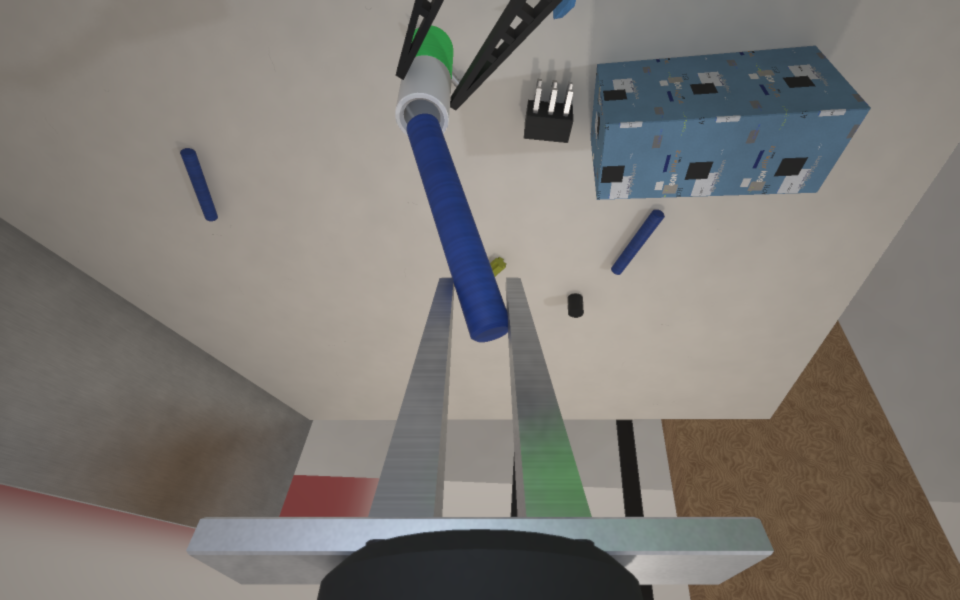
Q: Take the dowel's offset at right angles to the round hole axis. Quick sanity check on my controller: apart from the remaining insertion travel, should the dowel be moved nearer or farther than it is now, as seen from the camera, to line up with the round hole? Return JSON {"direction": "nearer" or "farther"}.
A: {"direction": "nearer"}

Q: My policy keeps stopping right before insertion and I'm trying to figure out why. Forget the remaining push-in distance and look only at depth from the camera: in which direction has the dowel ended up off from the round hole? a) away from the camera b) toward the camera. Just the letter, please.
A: a

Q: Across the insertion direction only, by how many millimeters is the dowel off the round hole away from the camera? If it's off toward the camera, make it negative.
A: +1.6 mm

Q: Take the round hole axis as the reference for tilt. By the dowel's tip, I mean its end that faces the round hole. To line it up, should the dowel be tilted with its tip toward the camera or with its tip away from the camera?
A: Tilt it 4° with its tip away from the camera.

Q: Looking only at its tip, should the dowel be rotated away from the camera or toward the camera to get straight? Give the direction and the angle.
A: Away from the camera, 4°

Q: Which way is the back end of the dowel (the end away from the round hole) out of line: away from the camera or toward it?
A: Away from the camera

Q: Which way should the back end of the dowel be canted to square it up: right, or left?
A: It should be canted left.

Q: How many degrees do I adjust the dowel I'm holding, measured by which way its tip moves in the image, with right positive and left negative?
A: 18°

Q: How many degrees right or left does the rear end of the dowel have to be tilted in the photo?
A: 18° left.
